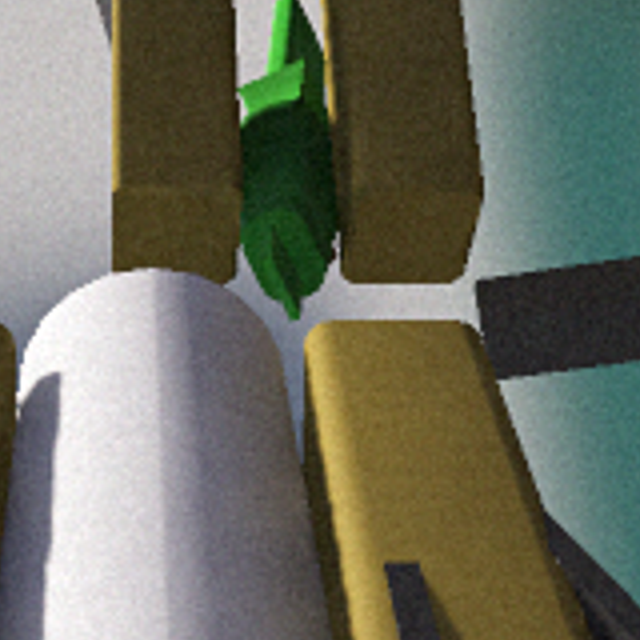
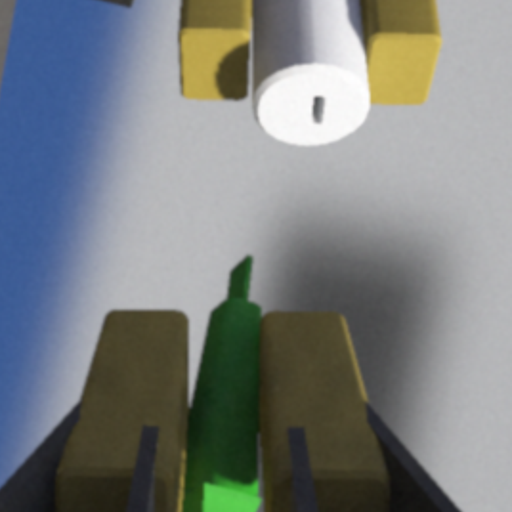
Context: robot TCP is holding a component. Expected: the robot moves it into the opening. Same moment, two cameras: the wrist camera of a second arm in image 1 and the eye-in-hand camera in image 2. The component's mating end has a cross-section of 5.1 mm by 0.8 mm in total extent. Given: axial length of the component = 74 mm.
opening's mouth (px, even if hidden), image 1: [137, 395]
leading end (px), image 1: [280, 289]
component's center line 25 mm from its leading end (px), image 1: [289, 178]
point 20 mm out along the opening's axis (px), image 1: [135, 269]
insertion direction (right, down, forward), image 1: [0.02, 0.28, -0.96]
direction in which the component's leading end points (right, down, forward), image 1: [-0.08, 0.26, -0.96]
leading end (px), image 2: [241, 263]
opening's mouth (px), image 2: [317, 111]
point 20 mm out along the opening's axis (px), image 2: [324, 237]
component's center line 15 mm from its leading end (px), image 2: [227, 377]
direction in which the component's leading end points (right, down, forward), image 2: [0.11, -0.81, 0.57]
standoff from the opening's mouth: 22 mm
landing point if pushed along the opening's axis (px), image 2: [241, 122]
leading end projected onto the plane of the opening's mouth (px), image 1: [308, 432]
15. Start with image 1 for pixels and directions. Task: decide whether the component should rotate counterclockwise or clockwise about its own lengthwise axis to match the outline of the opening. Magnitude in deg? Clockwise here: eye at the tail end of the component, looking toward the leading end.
26° counterclockwise
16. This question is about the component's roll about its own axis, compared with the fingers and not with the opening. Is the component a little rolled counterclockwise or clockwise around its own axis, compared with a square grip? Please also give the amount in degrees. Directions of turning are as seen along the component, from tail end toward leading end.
26° clockwise
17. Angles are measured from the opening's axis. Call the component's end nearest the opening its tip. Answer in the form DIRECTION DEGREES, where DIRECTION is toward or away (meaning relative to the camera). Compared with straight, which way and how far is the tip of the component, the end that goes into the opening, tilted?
toward 2
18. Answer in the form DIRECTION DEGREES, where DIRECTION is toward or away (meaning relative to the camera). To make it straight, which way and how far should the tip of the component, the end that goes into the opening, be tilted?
away 2
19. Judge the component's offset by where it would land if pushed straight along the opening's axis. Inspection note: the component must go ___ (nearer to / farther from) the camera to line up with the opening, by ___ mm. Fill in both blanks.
Nearer to, 4 mm
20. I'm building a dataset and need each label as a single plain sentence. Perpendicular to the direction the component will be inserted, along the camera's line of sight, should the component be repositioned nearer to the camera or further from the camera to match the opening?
It should be repositioned nearer to the camera.
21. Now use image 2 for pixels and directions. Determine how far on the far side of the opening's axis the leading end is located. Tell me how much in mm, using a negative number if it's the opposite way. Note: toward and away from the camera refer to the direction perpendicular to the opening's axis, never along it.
2
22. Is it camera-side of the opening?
No.
